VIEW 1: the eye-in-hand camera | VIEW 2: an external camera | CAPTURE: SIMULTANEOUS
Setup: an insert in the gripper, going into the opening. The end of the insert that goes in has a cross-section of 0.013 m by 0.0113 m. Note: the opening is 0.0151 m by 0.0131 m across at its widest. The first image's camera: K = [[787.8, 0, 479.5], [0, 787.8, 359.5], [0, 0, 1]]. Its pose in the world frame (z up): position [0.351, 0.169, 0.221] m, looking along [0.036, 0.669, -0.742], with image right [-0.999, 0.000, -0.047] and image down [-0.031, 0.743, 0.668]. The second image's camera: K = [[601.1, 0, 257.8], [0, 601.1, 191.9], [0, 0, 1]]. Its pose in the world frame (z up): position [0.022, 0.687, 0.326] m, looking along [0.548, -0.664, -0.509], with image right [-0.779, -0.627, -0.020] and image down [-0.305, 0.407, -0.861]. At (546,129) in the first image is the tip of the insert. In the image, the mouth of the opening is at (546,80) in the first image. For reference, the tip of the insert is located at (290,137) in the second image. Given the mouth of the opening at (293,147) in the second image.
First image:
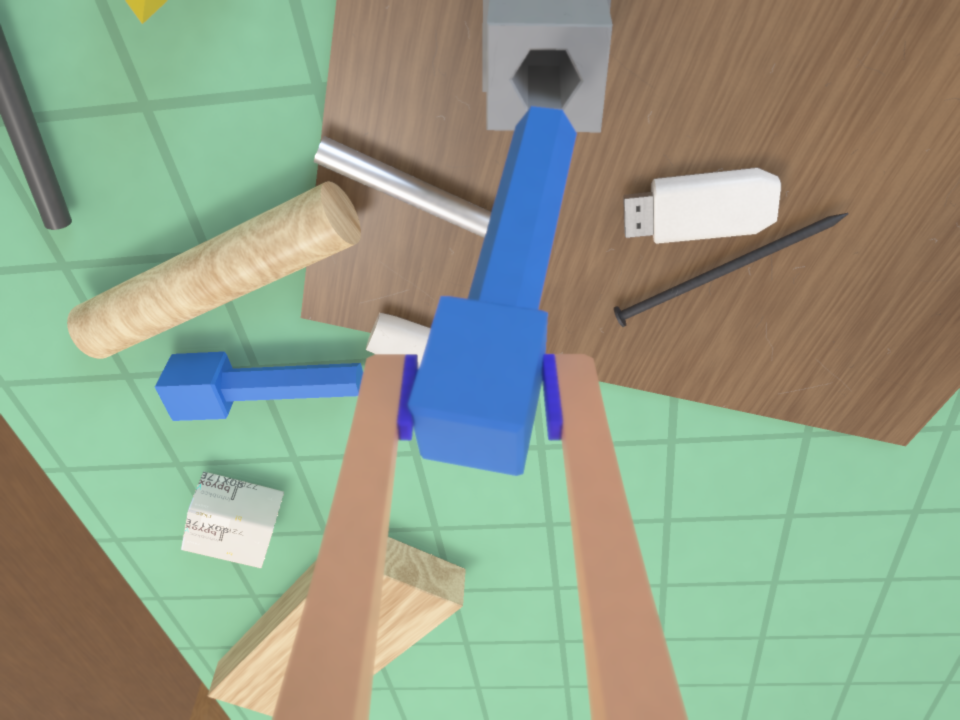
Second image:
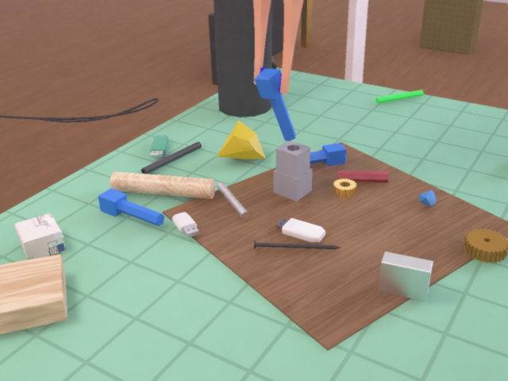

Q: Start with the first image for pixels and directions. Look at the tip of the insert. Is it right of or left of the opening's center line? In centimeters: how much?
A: 0.04 cm left
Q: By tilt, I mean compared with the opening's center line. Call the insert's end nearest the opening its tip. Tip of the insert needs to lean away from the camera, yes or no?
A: Yes
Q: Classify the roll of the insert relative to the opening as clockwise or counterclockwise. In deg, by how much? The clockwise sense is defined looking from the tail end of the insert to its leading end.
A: 0°
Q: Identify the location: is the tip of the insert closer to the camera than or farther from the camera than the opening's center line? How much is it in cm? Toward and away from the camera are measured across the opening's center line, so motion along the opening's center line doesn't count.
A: 0.49 cm farther
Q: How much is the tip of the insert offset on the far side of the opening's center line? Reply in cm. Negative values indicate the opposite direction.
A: 0.49
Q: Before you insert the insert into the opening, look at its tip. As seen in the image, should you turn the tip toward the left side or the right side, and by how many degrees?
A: The left side, 11 degrees
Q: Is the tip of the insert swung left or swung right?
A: It's swung right.
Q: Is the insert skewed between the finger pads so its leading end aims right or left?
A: Right
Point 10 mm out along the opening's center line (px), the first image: (547,100)
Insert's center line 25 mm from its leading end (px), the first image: (523,218)
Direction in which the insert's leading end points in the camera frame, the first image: [0.21, -0.83, 0.51]
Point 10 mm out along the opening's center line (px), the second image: (293,138)
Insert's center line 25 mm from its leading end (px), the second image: (282,117)
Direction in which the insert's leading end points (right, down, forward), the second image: [0.33, 0.75, 0.58]
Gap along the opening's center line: 1.32 cm
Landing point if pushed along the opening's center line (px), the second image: (290,149)
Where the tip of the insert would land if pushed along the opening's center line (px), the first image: (545,102)
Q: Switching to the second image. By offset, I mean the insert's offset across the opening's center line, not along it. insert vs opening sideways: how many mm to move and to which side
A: 2.9 mm, right
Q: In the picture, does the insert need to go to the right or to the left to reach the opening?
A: It needs to go to the right.
